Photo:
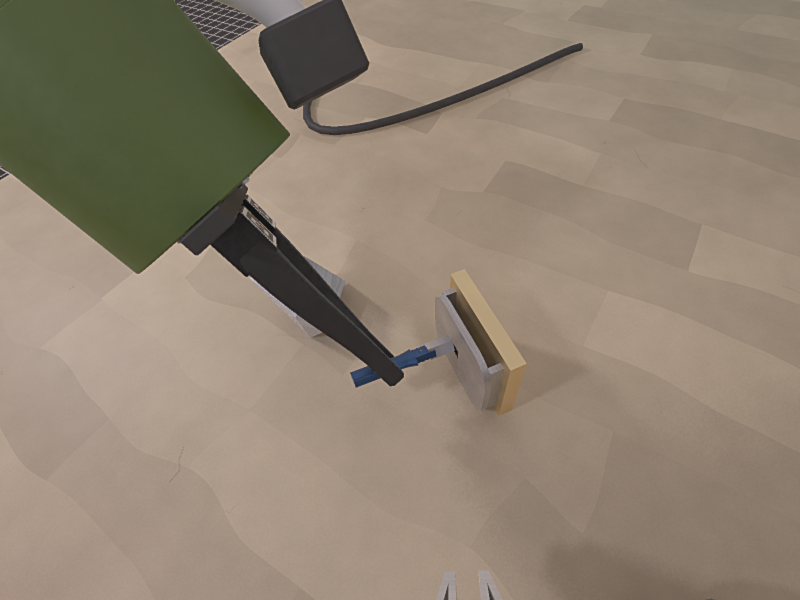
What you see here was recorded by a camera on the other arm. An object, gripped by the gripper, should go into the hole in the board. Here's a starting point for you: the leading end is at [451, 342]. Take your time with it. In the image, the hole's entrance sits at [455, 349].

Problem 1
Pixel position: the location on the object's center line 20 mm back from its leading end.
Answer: [412, 357]
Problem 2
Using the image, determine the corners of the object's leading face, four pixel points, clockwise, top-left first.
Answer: [447, 335], [452, 340], [454, 350], [449, 345]
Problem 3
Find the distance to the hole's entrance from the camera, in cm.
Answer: 22.3 cm
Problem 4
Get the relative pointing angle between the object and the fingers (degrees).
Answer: 64
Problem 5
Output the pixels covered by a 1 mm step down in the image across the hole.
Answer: 2.1
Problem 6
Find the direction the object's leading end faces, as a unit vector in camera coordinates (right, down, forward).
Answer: [0.92, -0.32, 0.22]
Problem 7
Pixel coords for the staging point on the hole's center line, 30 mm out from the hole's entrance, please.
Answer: [398, 372]
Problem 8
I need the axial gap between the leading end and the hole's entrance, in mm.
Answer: 2
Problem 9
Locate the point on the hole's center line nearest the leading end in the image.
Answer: [450, 351]
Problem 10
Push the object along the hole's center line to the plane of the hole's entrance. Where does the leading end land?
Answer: [455, 341]
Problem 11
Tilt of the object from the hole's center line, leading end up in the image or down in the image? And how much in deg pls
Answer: 1° down
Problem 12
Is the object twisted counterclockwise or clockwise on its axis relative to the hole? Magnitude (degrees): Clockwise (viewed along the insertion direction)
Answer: Unclear from this view: somewhere between 15° counterclockwise and 53° counterclockwise. A closer look or another angle would help.
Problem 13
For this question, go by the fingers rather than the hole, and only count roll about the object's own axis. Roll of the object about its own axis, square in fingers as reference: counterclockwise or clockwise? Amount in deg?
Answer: Unclear from this view: somewhere between 31° clockwise and 7° counterclockwise. A closer look or another angle would help.
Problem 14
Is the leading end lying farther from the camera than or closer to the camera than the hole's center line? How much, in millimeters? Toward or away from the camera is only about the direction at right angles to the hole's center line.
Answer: 9 mm closer
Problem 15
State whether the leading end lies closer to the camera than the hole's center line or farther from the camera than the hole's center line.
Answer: Closer
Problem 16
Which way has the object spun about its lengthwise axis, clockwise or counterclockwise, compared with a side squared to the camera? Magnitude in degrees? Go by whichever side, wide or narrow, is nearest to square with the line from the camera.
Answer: Unclear from this view: probably between 37° clockwise and 1° counterclockwise. I'd look again from closer, or from another side.
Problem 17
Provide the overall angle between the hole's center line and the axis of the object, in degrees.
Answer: 3
